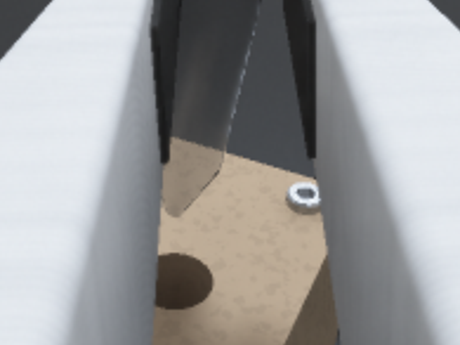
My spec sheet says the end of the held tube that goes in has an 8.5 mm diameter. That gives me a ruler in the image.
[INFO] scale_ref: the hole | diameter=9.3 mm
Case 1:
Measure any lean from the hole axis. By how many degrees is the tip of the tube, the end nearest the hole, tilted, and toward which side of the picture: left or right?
8° to the left

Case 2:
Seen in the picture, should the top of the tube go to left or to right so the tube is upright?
left

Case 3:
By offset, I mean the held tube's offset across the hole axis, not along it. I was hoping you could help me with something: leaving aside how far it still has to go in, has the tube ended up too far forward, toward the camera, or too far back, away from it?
back
